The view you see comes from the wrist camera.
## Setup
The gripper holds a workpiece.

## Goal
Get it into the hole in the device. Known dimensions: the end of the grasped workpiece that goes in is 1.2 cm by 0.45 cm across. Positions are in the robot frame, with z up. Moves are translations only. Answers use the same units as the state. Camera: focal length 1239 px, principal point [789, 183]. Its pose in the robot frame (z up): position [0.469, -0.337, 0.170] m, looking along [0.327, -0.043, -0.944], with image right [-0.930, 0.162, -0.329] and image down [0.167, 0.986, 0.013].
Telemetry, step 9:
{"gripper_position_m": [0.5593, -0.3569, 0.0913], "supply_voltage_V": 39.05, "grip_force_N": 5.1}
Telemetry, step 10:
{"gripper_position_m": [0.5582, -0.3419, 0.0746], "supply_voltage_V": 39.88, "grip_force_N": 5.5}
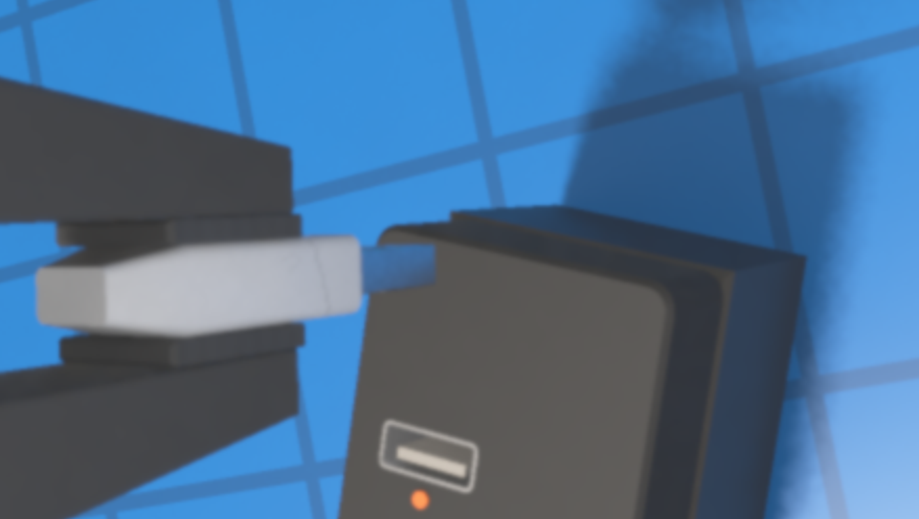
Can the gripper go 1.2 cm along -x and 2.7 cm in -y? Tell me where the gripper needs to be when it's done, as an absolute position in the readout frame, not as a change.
[0.5462, -0.3689, 0.0746]

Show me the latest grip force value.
5.5 N

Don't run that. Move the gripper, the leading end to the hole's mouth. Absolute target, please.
[0.5645, -0.3191, 0.0652]

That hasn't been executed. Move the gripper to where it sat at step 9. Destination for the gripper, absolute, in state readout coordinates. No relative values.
[0.5593, -0.3569, 0.0913]
